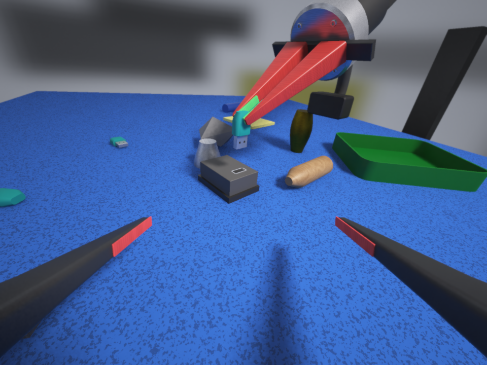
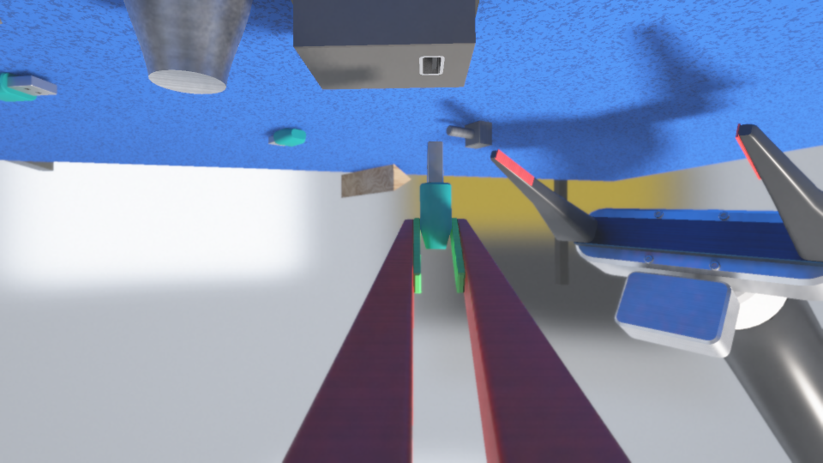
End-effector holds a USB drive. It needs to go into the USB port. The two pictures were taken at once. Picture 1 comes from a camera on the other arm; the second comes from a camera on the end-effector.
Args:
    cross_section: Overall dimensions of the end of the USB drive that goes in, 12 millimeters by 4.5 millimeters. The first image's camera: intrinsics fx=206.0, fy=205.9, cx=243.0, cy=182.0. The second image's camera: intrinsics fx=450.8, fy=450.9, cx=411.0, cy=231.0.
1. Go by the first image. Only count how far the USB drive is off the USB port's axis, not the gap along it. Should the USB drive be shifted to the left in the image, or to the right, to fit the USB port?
It should be shifted to the right.
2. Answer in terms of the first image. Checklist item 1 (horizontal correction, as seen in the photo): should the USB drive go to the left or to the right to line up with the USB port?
Right
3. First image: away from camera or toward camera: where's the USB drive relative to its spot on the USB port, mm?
toward camera, 1.5 mm
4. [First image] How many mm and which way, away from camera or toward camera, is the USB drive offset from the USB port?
1.5 mm toward the camera.
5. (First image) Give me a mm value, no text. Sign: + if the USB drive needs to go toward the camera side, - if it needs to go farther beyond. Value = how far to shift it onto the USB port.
-1.5
